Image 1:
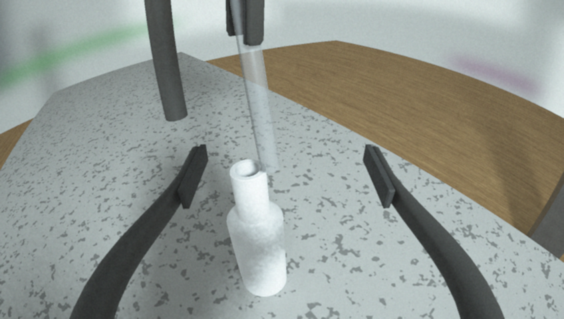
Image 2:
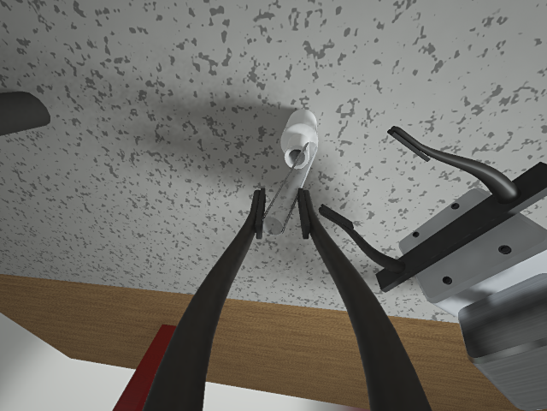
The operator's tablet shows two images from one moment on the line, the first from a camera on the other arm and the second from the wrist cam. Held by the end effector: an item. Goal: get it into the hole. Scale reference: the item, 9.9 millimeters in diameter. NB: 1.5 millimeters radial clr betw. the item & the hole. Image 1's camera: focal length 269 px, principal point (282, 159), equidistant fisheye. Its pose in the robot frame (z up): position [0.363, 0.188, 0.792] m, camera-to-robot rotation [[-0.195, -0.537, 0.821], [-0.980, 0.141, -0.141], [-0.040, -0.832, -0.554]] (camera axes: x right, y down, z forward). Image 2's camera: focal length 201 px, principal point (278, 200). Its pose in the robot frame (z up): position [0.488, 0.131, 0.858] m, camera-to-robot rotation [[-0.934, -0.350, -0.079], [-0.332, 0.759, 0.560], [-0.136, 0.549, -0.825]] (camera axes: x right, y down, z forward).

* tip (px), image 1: (270, 167)
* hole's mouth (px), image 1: (247, 169)
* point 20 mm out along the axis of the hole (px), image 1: (242, 134)
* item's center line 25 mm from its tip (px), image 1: (262, 119)
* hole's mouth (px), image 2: (296, 157)
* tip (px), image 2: (310, 148)
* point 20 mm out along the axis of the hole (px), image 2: (294, 168)
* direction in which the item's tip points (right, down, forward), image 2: [0.30, -0.55, 0.78]
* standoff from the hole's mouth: 3.2 mm
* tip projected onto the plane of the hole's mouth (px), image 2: (310, 147)
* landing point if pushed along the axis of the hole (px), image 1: (271, 173)
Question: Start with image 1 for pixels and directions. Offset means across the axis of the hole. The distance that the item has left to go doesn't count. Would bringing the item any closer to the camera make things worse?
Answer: Yes
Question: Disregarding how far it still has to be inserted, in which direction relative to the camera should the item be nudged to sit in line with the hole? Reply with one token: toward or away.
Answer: away
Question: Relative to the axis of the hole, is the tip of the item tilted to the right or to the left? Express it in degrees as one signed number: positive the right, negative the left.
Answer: 5
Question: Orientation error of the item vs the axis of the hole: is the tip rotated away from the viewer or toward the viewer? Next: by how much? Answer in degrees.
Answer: 8 degrees toward
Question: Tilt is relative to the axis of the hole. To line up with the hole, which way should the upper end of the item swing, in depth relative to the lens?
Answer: Toward the lens
